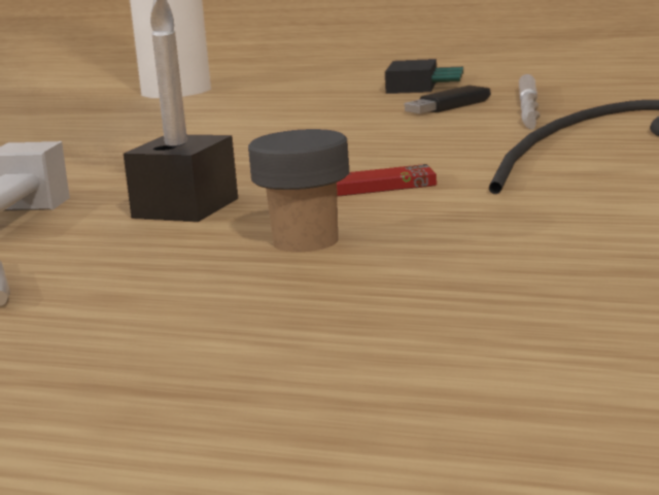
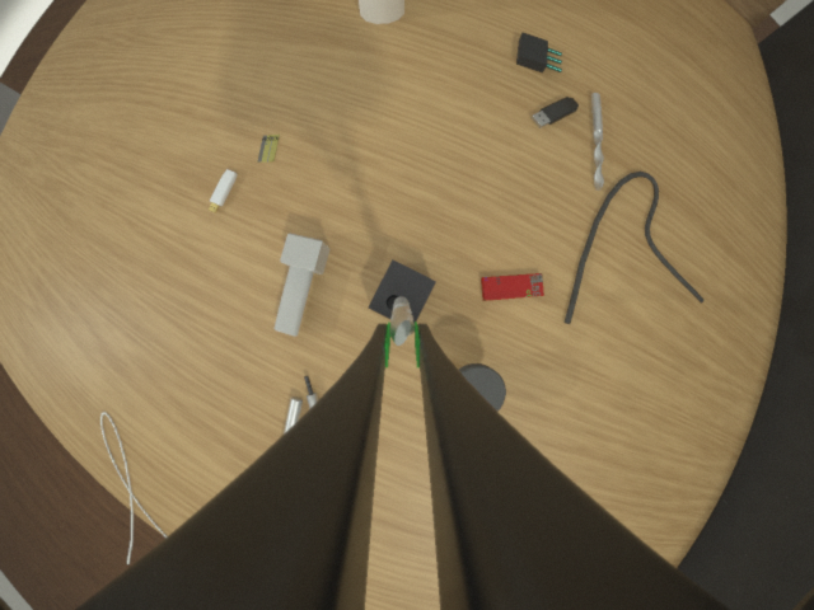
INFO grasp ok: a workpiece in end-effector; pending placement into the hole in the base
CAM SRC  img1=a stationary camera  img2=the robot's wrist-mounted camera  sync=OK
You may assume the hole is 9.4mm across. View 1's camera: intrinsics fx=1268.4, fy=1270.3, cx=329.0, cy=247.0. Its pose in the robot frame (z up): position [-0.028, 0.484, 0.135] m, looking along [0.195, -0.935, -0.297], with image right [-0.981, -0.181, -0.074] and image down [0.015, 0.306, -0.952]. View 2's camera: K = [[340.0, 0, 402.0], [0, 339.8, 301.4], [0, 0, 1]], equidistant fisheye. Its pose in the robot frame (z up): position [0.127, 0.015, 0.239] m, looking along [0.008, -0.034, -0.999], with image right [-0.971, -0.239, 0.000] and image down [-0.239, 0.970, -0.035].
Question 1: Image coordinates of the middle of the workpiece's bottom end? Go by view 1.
[176, 143]

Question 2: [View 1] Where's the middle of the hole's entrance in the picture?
[164, 147]

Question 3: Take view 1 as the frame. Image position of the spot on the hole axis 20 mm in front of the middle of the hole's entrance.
[159, 98]

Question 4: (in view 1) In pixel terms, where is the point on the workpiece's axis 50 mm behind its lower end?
[162, 20]

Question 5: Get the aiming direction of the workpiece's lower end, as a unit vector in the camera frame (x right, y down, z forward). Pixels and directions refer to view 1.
[0.06, 0.91, 0.41]

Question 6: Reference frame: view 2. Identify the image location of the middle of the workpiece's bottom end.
[401, 303]

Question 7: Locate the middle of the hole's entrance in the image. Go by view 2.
[393, 302]

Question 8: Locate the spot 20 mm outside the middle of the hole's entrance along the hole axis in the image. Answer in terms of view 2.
[392, 301]

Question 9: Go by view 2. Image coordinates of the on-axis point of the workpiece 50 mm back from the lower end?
[401, 313]

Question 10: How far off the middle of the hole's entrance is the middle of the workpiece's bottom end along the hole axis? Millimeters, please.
1 mm

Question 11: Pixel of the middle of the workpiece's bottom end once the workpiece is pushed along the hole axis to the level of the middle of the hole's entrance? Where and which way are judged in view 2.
[401, 304]

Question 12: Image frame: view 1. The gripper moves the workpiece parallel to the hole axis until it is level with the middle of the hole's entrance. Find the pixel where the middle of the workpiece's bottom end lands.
[176, 147]

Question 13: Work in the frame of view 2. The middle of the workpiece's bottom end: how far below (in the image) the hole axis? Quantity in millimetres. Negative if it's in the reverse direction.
1

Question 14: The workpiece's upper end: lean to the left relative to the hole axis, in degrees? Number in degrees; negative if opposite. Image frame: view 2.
-0.4

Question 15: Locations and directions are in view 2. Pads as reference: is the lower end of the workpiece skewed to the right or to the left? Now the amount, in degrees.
left, 0.4°

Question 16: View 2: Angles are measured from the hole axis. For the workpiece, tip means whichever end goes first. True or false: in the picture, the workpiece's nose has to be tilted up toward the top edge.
False
